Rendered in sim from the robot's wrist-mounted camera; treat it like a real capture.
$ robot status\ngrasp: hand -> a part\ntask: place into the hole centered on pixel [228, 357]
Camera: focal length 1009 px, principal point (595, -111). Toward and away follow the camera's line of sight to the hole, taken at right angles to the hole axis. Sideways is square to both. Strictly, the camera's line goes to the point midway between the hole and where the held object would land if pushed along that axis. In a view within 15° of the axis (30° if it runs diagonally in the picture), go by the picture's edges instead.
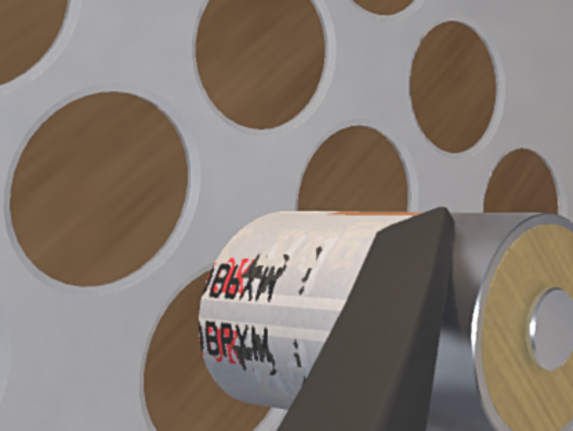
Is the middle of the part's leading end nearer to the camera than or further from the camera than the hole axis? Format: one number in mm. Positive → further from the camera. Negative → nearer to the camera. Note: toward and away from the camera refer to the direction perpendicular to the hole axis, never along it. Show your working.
Tip at (276, 304), hole at (228, 357)
Gap along the axis ≈ 23.1 mm
Pushed straight in, it lands at (181, 296)
Its miss has a component of 60.0 px nearer to the camera
Scale that way ≈ 5.27 px/mm
Offset = 60.0 / 5.27 = 11.4 mm
=> -11.4
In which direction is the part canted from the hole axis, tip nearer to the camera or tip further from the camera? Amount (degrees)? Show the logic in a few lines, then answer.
Tip at (276, 304)
50 mm back along its center line: (547, 327)
If it were straight, that would be at (547, 327)
The difference has a component of 0.0 px nearer to the camera
At about 5.1 px/mm, that's 0.0 / 5.1 = 0.0 mm
Its tail end leans asin(0.0 / 50) = 0° that way
=> 0°
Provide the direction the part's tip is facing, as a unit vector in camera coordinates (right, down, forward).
[-0.82, 0.17, 0.55]
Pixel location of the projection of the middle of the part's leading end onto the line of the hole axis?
(323, 370)
